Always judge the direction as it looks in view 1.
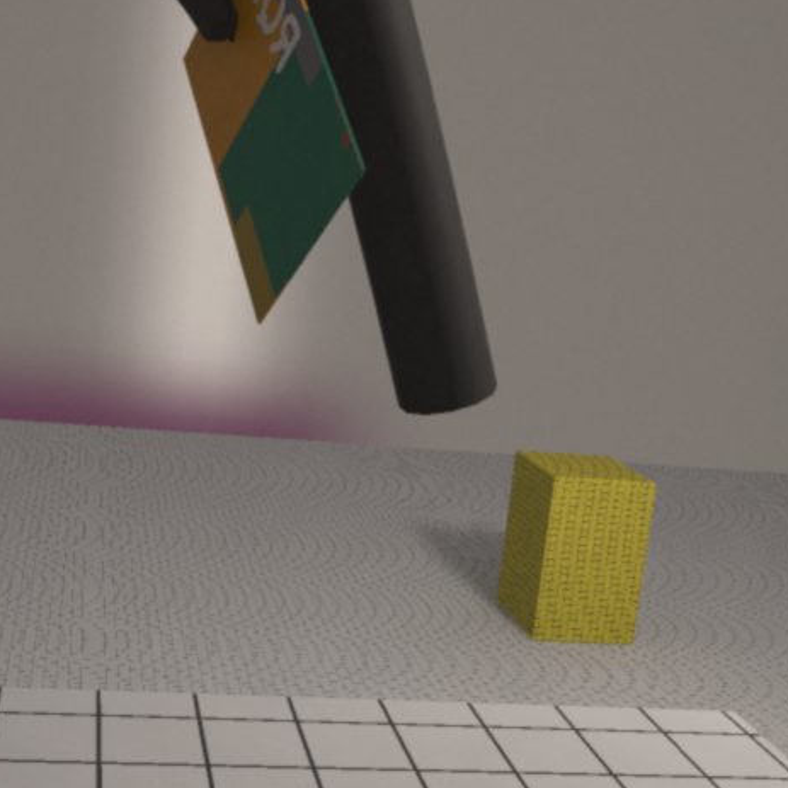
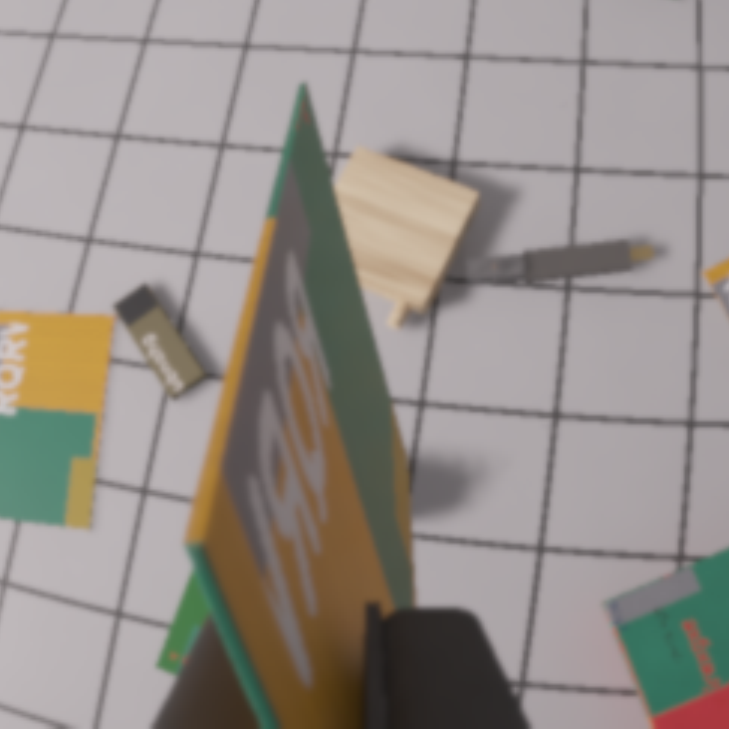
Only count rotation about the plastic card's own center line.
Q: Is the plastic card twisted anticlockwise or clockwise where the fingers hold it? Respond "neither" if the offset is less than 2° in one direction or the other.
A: Clockwise
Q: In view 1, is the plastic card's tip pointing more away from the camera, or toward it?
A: Toward
